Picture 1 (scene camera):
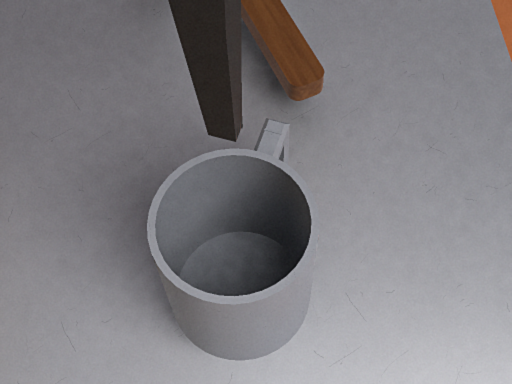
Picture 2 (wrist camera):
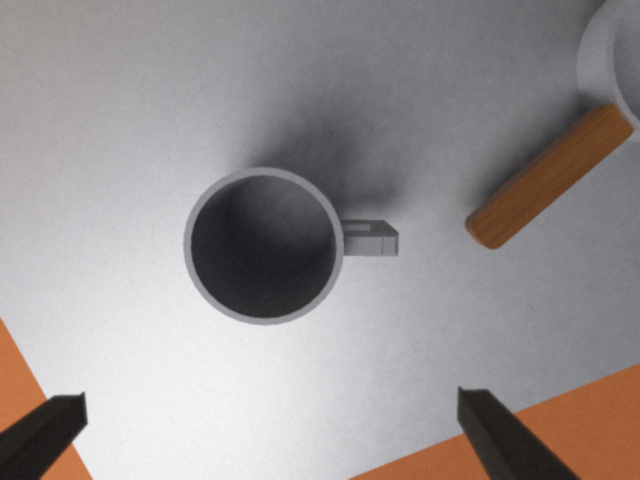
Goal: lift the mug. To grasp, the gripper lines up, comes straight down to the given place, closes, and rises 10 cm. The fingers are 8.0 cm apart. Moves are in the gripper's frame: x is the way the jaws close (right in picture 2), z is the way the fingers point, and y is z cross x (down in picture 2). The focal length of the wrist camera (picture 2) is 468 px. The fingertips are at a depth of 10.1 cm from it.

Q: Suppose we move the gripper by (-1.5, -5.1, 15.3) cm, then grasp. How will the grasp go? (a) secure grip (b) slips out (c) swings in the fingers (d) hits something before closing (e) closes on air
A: b
